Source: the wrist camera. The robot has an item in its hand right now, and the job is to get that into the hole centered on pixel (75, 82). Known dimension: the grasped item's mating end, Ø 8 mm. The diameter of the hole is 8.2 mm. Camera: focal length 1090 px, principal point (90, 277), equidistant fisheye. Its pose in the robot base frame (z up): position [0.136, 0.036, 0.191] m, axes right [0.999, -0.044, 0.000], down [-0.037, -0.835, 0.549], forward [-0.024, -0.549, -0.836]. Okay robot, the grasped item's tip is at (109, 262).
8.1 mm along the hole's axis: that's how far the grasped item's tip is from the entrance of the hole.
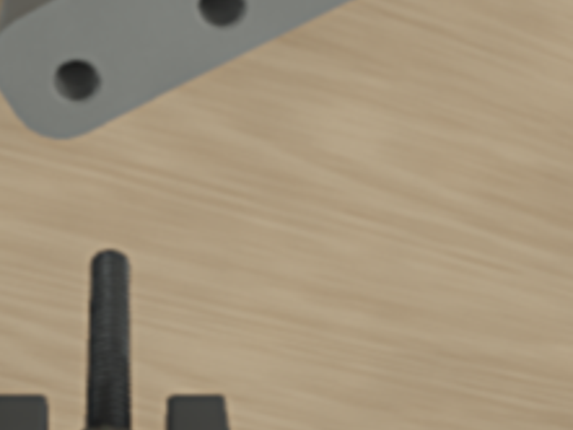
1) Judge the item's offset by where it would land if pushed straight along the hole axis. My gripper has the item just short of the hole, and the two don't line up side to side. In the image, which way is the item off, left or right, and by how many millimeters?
Right, 6.3 mm
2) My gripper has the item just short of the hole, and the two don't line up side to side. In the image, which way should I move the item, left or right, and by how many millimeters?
Left, 6.3 mm
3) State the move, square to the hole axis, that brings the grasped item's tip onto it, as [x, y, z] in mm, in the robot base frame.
[-4.9, 34.3, 0.0]
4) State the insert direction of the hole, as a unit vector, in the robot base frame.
[0.00, 0.00, -1.00]
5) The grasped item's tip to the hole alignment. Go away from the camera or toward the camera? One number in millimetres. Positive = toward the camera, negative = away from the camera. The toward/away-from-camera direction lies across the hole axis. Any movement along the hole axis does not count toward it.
+34.1
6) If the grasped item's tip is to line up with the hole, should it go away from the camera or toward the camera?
Toward
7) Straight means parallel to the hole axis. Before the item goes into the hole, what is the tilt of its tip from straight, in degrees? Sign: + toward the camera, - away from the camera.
+9°
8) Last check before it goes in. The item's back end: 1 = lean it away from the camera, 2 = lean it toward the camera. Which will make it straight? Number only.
2
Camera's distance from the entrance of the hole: 20.0 cm
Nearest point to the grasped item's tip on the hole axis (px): (75, 100)
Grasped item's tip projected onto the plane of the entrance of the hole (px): (109, 240)
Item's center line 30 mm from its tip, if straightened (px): (112, 358)
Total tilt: 9°
